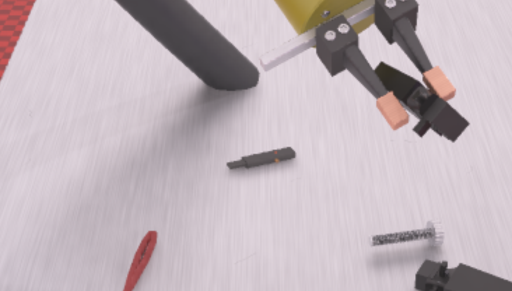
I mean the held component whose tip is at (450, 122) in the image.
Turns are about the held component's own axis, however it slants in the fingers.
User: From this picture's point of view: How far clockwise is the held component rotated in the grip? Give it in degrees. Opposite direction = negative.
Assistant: -24

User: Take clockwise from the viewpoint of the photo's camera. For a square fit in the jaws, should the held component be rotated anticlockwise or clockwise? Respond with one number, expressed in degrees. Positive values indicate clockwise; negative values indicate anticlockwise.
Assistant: 24

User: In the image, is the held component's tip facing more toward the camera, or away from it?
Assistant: Toward
